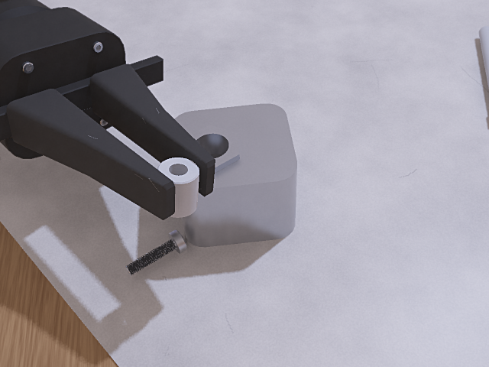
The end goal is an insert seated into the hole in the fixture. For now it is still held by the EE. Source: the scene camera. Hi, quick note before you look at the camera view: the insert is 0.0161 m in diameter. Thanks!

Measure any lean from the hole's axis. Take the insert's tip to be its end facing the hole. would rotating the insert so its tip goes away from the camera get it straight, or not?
yes

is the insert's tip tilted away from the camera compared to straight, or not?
no

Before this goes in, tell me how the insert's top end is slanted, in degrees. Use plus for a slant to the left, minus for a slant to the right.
-10°

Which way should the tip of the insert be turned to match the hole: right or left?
Right

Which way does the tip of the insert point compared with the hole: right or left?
Left

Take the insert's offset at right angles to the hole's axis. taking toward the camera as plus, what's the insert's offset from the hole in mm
+34.9 mm

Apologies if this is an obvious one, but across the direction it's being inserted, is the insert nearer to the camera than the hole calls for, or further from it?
nearer

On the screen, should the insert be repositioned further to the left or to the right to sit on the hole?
It should be repositioned further to the right.
